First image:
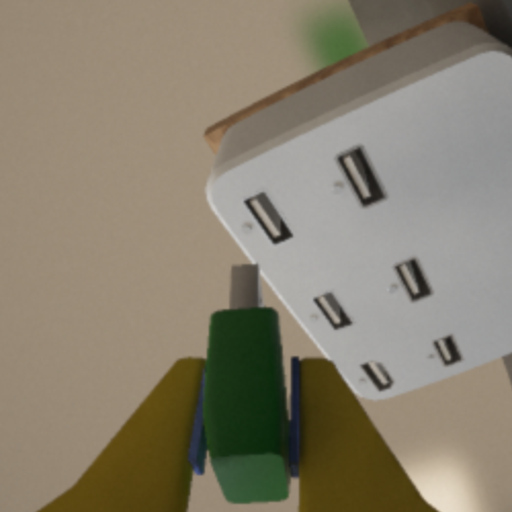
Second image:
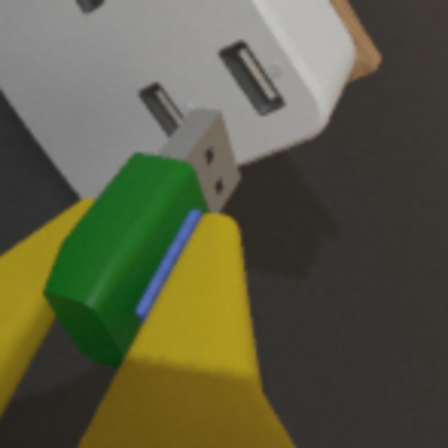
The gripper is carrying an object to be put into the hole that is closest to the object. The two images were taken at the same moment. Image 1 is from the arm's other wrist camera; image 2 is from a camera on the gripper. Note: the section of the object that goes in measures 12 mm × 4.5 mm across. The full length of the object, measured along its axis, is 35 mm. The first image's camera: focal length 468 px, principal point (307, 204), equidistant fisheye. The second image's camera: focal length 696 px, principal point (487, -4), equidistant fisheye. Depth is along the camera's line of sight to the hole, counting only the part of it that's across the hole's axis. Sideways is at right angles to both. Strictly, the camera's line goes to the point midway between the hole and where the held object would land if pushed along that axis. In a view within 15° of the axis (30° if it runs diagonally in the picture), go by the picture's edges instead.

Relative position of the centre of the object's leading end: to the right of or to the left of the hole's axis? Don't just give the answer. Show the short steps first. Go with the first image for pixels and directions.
Tip at (248, 292), hole at (269, 219)
Gap along the axis ≈ 19.8 mm
Pushed straight in, it lands at (257, 223)
Its miss has a component of 11.3 px to the left
Scale that way ≈ 5.02 px/mm
Offset = 11.3 / 5.02 = 2.3 mm
Answer: Left
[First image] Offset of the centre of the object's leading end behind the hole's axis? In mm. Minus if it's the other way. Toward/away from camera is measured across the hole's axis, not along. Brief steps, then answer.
The first image: tip at (248, 292), hole at (269, 219)
The second image: tip at (218, 143), hole at (251, 78)
Let g be the gap along the axis, d the offset away from the first image's camera, and s the offset to the right in the first image
s ≈ -2.2 mm
In the first image it looks 12.4 mm out along the axis: 0.57 g + 0.82 d + 0.02 s = 12.4
In the second image it looks 10.1 mm out along the axis: 0.61 g - 0.69 d + 0.4 s = 10.1
Solving: g = 19.7 mm, d = 1.5 mm
Answer: 1.5
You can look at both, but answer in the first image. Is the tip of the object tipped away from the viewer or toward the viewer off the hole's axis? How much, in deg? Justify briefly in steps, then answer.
If it were straight, the object would be seen about 44° from end-on
It's seen about 40° from end-on
Its back end leans 44 - 40 = 4° toward the viewer, so its tip points away from the viewer
Answer: Away, 4°
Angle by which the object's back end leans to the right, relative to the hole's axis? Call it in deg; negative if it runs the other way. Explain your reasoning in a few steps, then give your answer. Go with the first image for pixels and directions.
Tip at (248, 292)
30 mm back along its center line: (251, 448)
If it were straight, that would be at (231, 456)
The difference has a component of 18.8 px to the right
At about 8.26 px/mm, that's 18.8 / 8.26 = 2.3 mm
Its back end leans asin(2.3 / 30) = 4° that way, so its tip points to the left
Answer: 4
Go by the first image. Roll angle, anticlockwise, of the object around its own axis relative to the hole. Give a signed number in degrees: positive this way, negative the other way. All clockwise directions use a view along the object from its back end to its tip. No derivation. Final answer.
-25
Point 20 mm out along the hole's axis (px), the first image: (263, 288)
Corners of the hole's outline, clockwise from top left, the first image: (242, 200), (264, 191), (294, 236), (274, 245)
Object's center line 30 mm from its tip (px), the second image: (107, 303)
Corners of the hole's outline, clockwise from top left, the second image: (220, 53), (242, 42), (283, 103), (261, 113)
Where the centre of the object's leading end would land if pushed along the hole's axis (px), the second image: (264, 73)
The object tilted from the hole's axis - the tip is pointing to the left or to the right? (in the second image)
Right
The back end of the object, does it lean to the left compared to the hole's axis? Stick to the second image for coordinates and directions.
Yes
